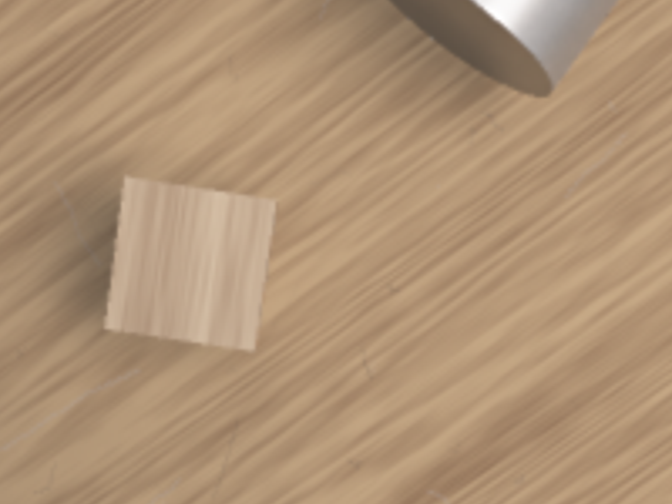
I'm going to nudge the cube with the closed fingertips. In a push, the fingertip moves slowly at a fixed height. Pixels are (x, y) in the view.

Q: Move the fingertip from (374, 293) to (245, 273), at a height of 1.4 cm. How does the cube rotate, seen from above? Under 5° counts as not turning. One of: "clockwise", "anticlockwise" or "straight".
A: straight
